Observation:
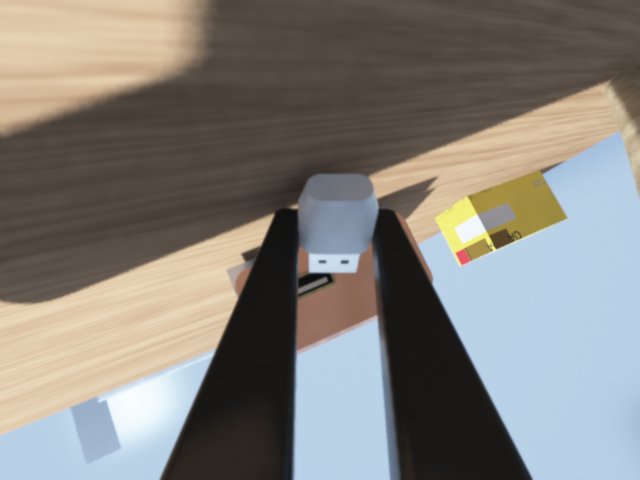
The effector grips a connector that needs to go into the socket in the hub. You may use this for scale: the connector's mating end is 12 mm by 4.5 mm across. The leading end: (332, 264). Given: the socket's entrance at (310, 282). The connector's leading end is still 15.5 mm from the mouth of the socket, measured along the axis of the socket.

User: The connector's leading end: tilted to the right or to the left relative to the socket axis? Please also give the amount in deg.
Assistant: 2 degrees right
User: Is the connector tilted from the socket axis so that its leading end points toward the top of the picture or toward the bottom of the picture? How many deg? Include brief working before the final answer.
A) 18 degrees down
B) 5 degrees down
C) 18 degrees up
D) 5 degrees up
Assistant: Leading end at (332, 264)
30 mm back along its center line: (339, 190)
If it were straight, that would be at (348, 235)
The difference has a component of 46.9 px toward the top of the picture
At about 5.08 px/mm, that's 46.9 / 5.08 = 9.2 mm
Its back end leans asin(9.2 / 30) = 18° that way, so its leading end points toward the bottom of the picture
Answer: A
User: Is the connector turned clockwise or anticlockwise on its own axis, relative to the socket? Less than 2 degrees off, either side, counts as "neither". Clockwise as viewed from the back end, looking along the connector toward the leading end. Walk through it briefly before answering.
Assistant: Across its leading end, its midline runs from (308, 264) to (356, 265)
Matched to the socket, that would run from (310, 273) to (353, 256)
So it's rolled about 24° clockwise
Answer: clockwise
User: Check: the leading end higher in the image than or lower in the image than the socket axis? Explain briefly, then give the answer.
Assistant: Leading end at (332, 264), socket at (310, 282)
Gap along the axis ≈ 15.5 mm
Pushed straight in, it lands at (327, 274)
Its miss has a component of 7.7 px toward the top of the picture
Scale that way ≈ 3.47 px/mm
Offset = 7.7 / 3.47 = 2.2 mm
Answer: higher
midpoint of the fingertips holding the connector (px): (334, 213)
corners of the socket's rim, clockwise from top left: (287, 282), (327, 266), (334, 281), (293, 298)
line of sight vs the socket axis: 9 degrees
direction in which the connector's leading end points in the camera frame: [0.00, 0.53, 0.85]
